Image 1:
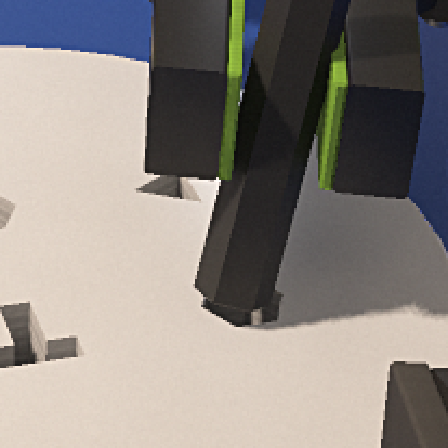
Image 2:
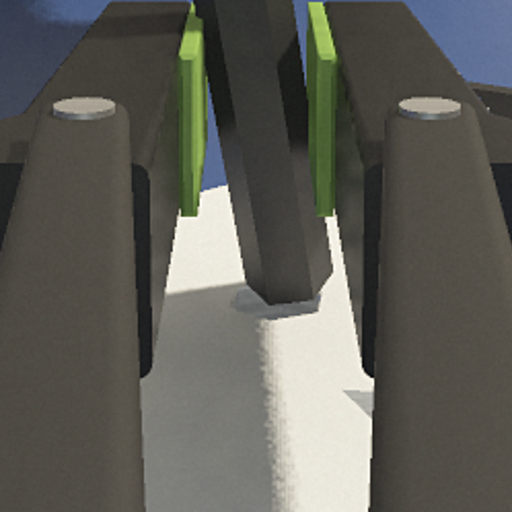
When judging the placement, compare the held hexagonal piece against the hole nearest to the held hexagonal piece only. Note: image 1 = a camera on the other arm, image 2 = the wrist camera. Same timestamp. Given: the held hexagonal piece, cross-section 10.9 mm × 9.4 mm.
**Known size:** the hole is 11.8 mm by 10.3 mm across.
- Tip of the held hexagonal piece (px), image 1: [231, 297]
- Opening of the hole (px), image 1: [242, 300]
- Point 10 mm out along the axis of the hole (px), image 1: [250, 241]
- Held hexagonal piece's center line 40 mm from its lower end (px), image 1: [303, 21]
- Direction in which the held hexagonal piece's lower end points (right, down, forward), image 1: [-0.22, 0.95, 0.19]
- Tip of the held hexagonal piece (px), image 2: [290, 280]
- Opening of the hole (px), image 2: [276, 299]
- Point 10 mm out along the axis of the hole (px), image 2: [276, 220]
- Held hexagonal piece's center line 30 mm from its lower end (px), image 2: [254, 69]
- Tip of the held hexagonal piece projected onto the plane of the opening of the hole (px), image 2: [290, 293]
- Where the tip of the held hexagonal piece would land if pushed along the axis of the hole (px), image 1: [230, 307]
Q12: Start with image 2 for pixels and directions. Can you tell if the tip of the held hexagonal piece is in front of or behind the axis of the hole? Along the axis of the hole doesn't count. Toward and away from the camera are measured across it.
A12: Behind
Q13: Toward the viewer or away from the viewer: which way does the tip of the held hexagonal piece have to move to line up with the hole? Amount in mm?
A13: Toward, 2 mm
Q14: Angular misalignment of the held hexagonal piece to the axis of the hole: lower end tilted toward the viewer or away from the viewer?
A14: Away
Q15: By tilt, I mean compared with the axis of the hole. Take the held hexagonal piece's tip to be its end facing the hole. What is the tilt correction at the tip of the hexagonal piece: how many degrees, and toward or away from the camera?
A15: 17° toward the camera
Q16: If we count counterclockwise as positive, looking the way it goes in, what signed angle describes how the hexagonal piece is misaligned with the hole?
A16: -23°
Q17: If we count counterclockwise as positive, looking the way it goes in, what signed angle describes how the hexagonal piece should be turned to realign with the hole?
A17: 23°
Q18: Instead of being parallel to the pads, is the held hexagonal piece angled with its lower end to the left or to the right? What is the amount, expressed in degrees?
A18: Right, 8°
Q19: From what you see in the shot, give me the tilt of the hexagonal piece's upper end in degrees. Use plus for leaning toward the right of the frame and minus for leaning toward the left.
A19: -8°
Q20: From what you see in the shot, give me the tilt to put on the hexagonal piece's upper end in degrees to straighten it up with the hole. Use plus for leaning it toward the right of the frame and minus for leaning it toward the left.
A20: 8°
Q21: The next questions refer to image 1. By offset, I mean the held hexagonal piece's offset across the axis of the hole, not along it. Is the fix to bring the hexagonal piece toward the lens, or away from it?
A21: Away from the lens, 2 mm.
